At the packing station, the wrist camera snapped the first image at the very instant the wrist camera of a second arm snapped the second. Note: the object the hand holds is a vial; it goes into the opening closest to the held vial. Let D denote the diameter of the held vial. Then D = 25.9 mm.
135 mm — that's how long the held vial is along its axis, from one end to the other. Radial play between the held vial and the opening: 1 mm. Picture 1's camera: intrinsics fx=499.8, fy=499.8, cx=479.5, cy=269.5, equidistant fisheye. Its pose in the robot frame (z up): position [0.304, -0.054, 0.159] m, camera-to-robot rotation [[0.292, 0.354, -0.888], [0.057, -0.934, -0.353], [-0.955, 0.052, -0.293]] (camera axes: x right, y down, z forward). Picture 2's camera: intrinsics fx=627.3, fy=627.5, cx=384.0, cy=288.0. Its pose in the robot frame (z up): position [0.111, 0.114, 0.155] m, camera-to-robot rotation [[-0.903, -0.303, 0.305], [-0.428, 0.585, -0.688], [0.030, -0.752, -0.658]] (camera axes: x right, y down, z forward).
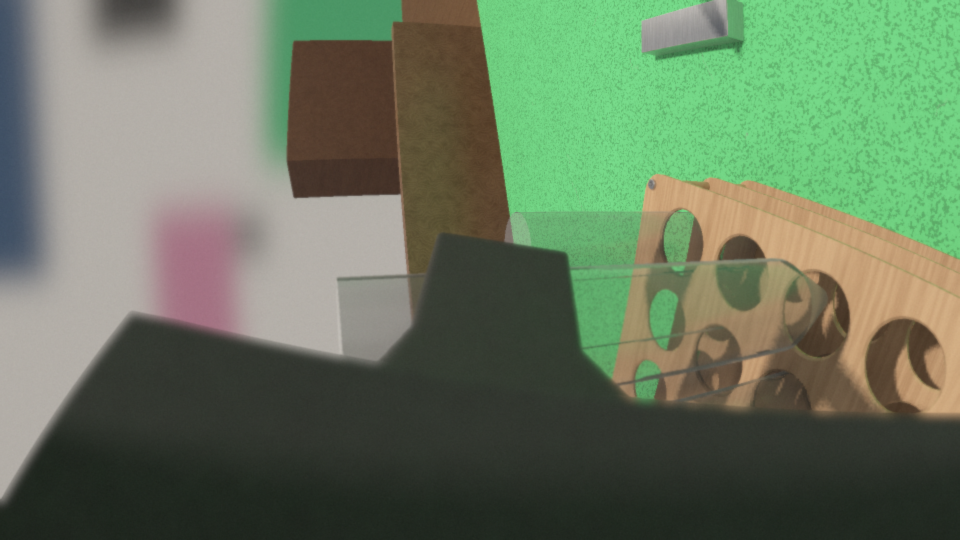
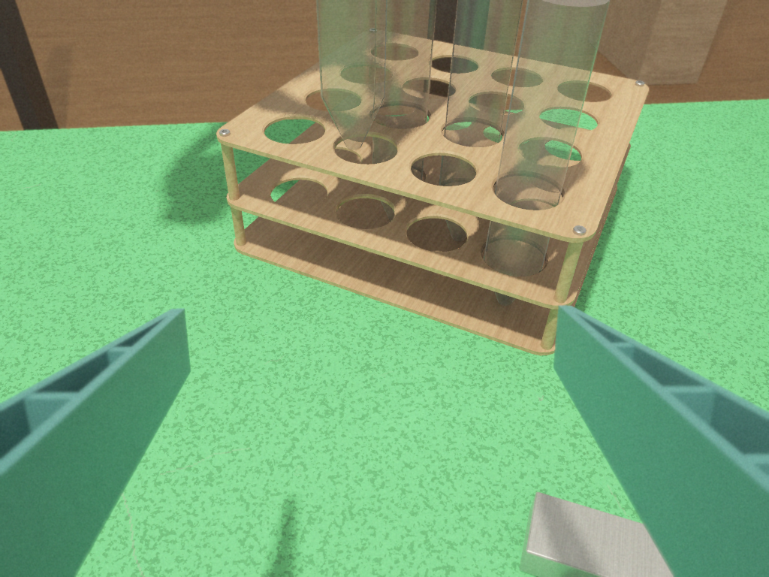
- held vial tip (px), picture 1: [819, 298]
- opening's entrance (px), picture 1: [813, 315]
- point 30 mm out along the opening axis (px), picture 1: [754, 326]
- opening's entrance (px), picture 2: [366, 147]
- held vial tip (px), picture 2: [353, 146]
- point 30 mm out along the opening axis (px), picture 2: [367, 80]
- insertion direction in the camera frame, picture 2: [-0.03, 0.75, 0.66]
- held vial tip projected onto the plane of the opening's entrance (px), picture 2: [353, 153]
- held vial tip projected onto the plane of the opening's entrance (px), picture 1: [825, 297]
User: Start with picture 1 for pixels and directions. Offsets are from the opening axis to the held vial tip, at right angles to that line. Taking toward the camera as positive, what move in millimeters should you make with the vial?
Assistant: -5.9 mm
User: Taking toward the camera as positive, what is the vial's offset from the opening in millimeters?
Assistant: 5.9 mm
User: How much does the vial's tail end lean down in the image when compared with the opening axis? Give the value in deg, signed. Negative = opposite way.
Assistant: -0.5
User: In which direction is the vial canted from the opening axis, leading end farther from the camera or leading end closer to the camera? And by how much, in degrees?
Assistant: farther, 0.6 degrees
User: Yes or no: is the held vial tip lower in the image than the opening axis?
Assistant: no
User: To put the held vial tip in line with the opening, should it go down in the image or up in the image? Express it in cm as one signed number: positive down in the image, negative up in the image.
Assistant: 0.47
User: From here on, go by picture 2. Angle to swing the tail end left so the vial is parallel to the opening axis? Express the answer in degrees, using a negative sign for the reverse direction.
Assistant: -0.6
